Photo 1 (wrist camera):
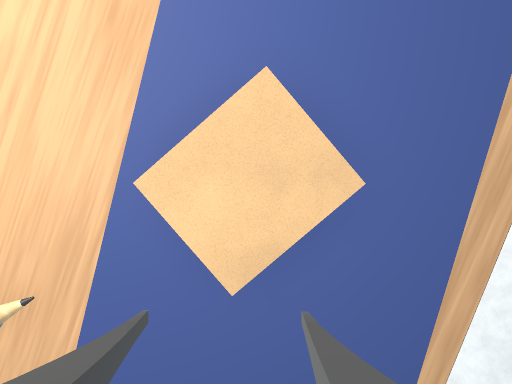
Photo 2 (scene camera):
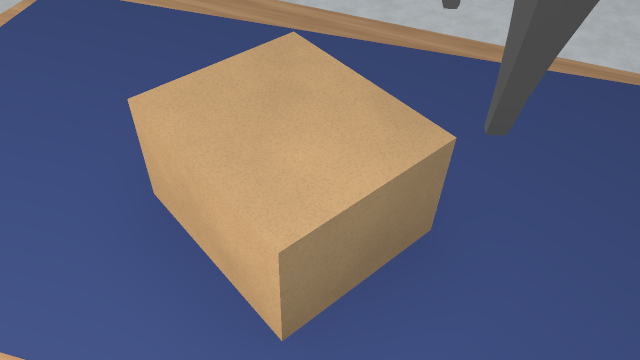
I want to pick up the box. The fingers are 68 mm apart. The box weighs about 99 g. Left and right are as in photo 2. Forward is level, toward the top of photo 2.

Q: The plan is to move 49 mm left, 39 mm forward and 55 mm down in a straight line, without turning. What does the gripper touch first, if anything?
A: The box
